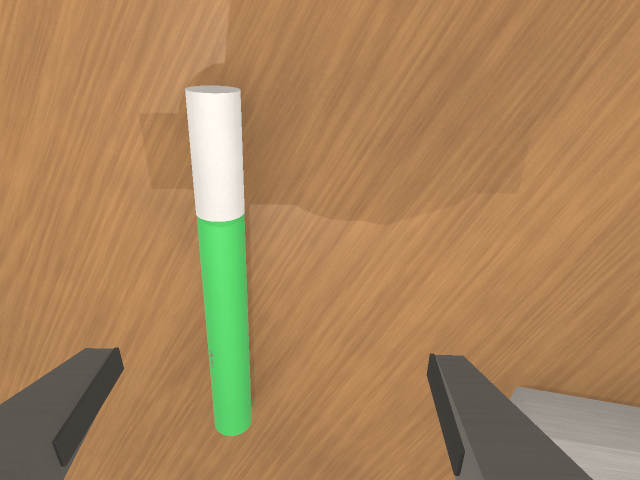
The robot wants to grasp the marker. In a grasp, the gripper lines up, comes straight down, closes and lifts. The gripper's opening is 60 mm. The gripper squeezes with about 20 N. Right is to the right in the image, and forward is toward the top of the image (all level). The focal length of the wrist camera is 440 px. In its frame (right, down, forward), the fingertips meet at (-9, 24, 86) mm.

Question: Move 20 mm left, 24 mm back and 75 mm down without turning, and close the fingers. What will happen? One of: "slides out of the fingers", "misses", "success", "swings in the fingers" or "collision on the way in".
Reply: success
